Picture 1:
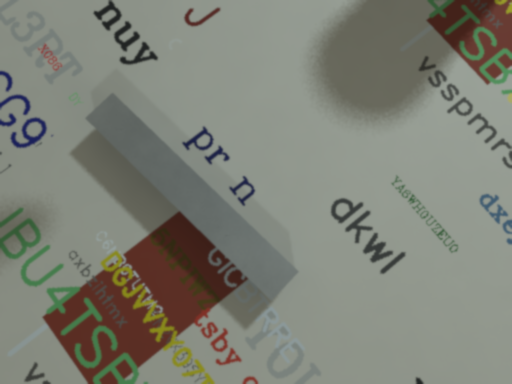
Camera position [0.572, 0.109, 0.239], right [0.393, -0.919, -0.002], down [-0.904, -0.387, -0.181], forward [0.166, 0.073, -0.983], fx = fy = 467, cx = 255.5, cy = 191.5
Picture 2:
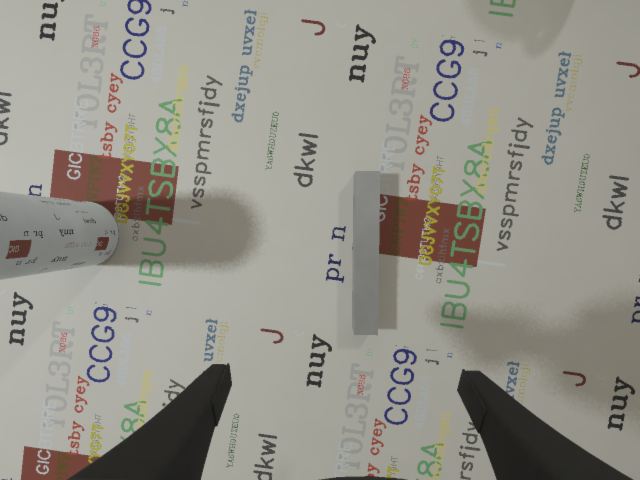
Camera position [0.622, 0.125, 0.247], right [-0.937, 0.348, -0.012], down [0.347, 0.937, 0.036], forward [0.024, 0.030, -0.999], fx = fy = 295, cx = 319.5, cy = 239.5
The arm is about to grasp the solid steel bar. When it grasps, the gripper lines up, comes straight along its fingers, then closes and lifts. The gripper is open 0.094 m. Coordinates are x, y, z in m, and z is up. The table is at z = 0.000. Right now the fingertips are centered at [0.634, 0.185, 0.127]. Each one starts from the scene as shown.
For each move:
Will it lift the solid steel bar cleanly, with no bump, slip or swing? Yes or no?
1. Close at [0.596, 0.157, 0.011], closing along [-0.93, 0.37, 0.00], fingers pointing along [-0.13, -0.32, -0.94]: Yes
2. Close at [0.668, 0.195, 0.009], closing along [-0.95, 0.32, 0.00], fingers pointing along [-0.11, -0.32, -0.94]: No
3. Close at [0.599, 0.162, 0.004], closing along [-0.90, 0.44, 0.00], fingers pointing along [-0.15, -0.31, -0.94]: Yes
